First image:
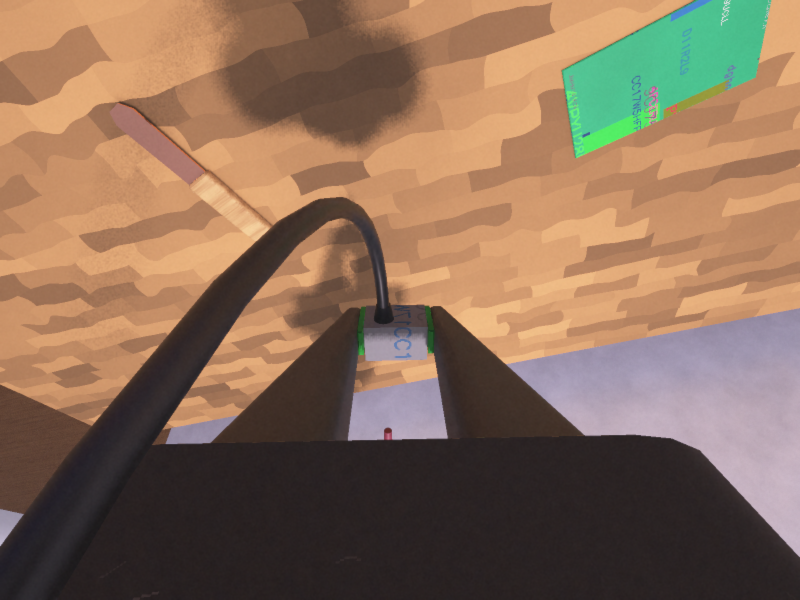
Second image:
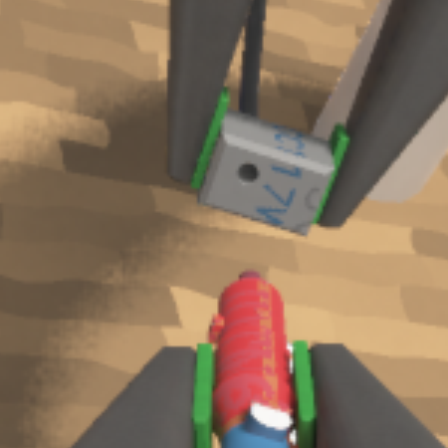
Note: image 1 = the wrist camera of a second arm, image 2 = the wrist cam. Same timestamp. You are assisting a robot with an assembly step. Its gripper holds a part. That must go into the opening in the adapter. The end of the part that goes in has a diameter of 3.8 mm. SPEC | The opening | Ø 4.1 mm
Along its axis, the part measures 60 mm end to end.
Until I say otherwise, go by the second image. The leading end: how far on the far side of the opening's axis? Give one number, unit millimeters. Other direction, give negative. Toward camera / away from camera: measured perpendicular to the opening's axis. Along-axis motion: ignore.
0.0
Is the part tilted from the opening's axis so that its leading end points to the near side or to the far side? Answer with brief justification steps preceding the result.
If it were straight, the part would be seen about 28° from end-on
It's seen about 24° from end-on
Its back end leans 28 - 24 = 4° to the near side, so its leading end points to the far side
So: Far side
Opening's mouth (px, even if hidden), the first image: [385, 353]
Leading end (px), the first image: [388, 430]
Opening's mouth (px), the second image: [247, 173]
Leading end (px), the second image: [249, 280]
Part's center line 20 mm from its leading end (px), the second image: [251, 337]
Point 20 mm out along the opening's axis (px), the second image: [248, 217]
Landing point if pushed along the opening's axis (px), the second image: [247, 173]
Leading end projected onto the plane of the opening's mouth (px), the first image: [385, 353]
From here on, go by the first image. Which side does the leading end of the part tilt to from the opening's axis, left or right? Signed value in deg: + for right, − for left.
2
